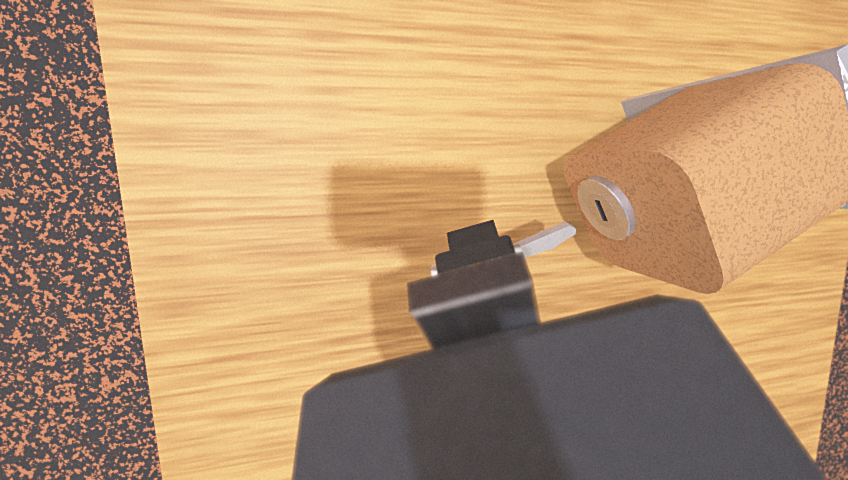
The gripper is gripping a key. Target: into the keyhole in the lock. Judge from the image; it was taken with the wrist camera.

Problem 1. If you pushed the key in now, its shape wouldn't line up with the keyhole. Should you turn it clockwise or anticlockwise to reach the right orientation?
Turn it anticlockwise.
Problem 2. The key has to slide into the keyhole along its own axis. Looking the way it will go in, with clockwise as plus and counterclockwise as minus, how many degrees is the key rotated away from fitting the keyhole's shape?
+28°
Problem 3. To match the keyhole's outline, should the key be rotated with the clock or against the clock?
against
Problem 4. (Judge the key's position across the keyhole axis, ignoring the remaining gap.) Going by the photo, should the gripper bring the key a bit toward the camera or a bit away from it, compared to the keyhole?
A bit toward the camera, 1.8 mm.
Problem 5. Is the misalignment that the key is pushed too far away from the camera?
Yes
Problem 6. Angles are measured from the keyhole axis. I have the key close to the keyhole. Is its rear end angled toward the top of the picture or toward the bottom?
Top
